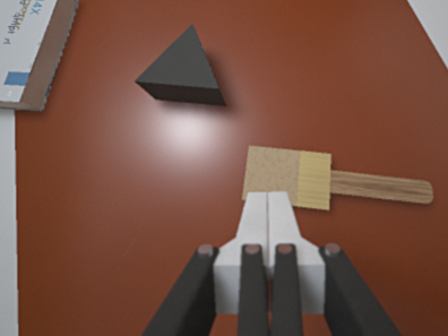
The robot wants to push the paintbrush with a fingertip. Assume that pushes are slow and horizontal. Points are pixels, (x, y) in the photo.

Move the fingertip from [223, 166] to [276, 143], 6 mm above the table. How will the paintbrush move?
It slides, and turns clockwise by about 15° (seen from above).
